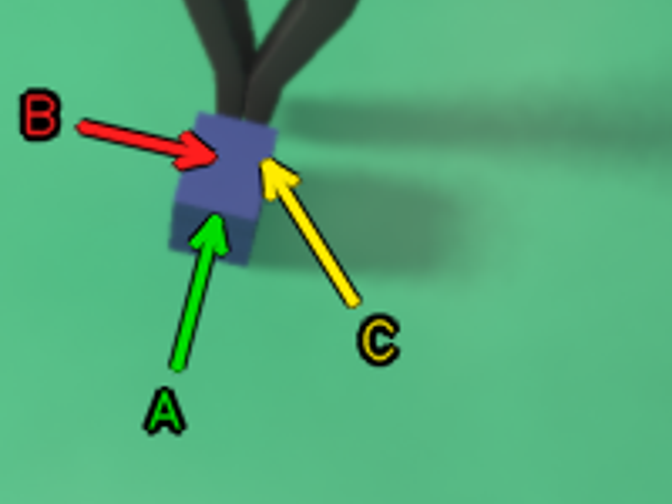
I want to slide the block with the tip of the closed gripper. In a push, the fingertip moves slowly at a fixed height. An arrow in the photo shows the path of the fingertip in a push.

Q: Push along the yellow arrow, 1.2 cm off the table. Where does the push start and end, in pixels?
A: From (353, 302) to (267, 165)

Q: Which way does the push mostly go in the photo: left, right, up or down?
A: up

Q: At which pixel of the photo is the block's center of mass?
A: (222, 190)

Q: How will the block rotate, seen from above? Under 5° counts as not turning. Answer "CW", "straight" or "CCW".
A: CCW
